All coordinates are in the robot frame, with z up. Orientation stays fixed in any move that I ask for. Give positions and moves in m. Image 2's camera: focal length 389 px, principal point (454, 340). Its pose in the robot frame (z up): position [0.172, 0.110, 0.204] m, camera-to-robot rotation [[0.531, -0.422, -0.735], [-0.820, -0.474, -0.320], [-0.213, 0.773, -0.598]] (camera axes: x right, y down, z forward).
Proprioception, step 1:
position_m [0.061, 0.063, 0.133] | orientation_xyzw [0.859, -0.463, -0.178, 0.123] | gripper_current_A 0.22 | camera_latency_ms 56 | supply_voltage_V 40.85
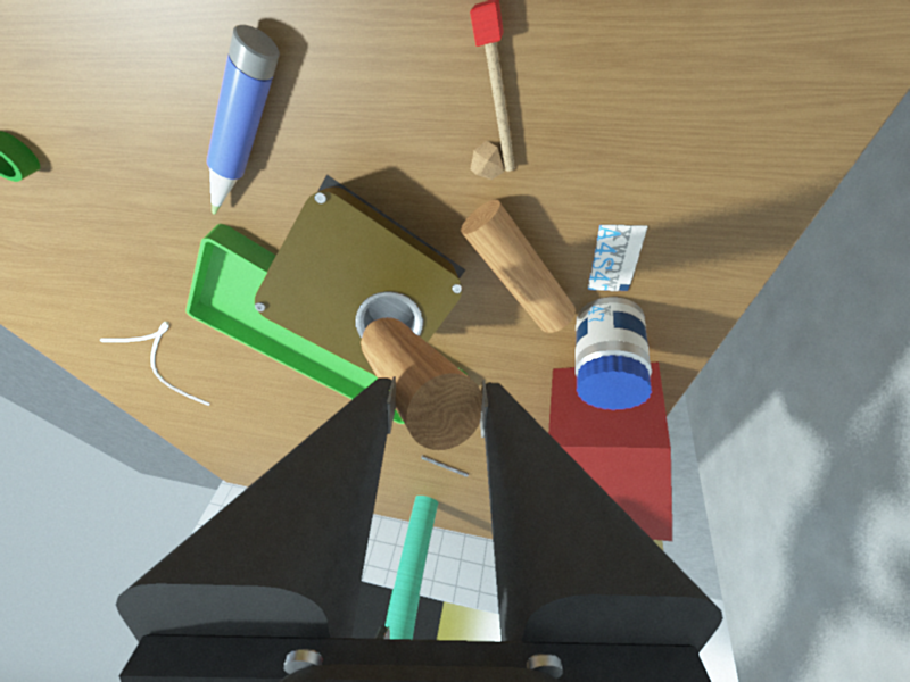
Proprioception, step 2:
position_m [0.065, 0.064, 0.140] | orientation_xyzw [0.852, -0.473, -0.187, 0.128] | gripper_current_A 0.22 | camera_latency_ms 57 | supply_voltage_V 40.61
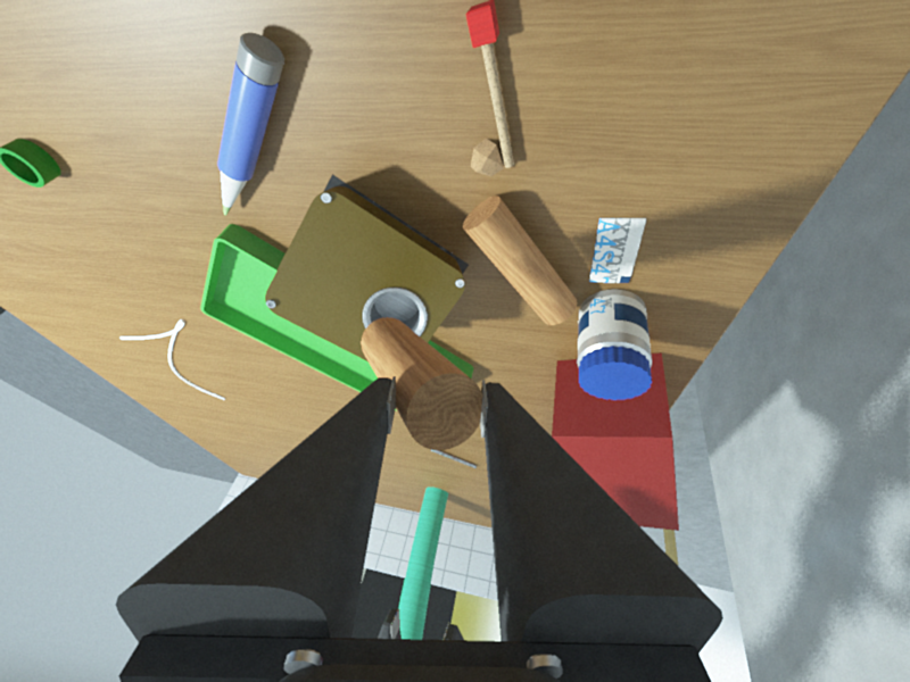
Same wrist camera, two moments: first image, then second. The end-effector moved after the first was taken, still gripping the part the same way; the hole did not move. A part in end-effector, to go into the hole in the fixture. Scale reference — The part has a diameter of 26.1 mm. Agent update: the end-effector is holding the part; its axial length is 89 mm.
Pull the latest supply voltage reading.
40.61 V
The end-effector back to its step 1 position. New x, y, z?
[0.061, 0.063, 0.133]
